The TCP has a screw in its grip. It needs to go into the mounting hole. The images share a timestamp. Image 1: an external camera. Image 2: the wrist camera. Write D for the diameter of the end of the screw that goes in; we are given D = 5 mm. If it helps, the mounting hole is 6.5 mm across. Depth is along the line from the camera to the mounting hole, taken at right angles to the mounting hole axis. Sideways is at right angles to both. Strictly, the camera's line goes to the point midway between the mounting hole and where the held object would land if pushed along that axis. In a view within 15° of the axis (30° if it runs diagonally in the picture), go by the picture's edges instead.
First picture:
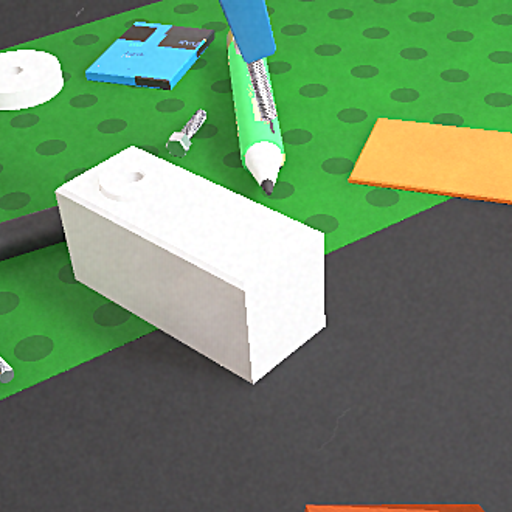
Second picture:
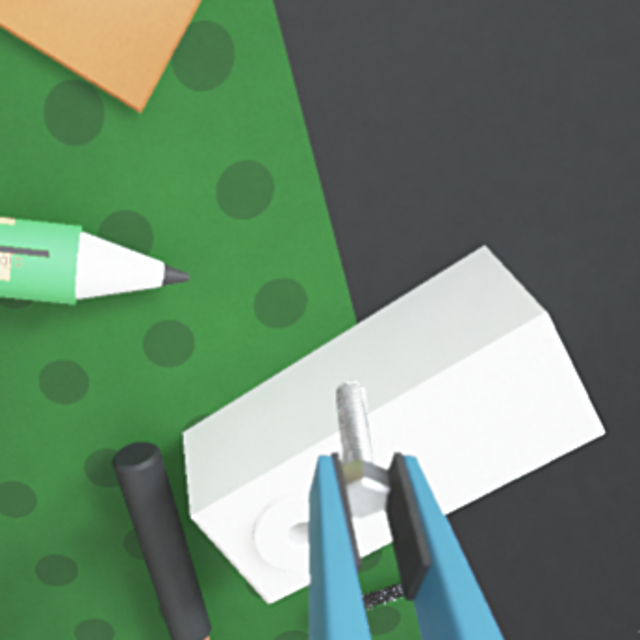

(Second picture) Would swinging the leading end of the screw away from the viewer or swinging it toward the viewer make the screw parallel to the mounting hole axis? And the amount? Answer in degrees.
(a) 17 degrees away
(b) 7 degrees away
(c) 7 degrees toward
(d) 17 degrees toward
b
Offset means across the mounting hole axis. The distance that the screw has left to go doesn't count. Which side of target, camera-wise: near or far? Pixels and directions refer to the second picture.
Near.
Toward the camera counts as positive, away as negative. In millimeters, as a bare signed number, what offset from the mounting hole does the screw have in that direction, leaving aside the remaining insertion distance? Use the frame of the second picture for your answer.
39.2
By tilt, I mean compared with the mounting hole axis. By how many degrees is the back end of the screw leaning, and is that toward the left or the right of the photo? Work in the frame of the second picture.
9°, toward the left.
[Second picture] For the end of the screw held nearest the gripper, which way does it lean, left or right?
left
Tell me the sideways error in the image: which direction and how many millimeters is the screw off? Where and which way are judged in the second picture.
Right, 16.4 mm
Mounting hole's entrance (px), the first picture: (132, 175)
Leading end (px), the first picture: (269, 117)
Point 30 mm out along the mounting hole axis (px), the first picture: (116, 83)
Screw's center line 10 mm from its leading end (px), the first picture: (260, 86)
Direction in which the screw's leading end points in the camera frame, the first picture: [0.24, 0.76, 0.61]
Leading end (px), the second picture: (349, 391)
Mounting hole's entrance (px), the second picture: (303, 535)
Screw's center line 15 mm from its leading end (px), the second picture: (356, 450)
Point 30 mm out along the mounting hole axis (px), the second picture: (329, 637)
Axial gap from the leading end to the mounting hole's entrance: 12.9 mm
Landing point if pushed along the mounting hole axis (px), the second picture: (335, 356)
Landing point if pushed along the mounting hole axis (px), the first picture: (271, 155)
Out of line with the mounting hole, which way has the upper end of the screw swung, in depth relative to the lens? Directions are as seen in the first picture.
Away from the lens
